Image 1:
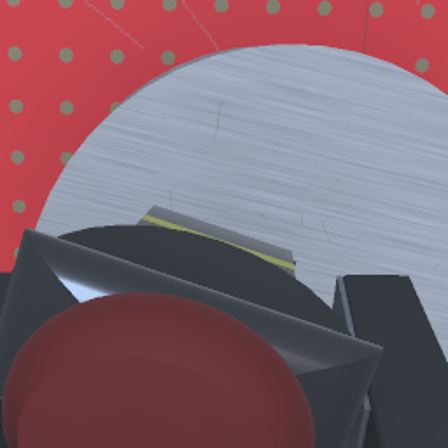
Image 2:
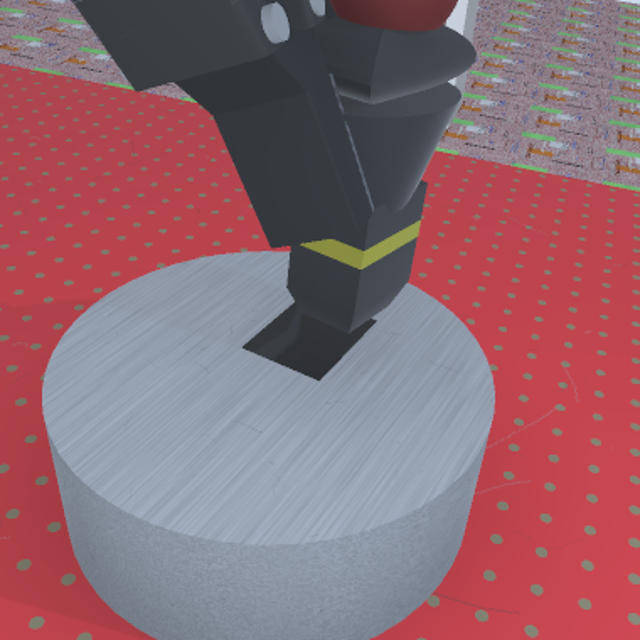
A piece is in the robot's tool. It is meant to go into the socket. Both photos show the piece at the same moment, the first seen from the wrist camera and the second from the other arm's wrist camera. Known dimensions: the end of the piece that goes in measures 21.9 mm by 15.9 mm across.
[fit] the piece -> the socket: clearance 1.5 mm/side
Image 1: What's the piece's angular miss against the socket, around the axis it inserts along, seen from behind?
4.1 degrees clockwise
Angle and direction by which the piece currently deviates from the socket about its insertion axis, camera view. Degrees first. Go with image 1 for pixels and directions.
4.1° clockwise
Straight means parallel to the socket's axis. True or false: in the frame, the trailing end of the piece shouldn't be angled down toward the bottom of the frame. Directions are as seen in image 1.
False
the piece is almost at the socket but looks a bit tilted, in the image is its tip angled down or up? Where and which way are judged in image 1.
its tip is angled down.
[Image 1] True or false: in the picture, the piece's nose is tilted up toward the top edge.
False
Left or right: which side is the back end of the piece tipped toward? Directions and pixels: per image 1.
Left
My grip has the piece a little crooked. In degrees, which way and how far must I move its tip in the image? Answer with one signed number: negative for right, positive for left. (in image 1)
6.2°
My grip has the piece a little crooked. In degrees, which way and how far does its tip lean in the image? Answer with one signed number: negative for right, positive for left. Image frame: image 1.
-6.2°
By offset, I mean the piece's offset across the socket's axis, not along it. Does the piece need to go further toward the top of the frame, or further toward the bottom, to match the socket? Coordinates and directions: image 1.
Further toward the bottom
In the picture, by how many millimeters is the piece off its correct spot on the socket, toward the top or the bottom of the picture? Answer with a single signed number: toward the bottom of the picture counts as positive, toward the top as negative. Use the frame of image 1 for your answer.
-6.9 mm
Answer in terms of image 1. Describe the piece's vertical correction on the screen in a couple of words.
Move it down
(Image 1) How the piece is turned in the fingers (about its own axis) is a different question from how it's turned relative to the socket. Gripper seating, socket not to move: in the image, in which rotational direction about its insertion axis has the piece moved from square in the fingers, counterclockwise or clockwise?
Clockwise
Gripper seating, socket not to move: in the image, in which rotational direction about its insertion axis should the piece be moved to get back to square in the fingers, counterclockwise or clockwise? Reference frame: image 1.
Counterclockwise
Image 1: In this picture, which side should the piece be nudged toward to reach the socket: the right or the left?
It should be nudged toward the right.
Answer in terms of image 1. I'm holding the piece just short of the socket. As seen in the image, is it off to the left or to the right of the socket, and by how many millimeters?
To the left, 0.7 mm
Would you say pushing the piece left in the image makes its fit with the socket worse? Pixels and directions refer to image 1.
Yes
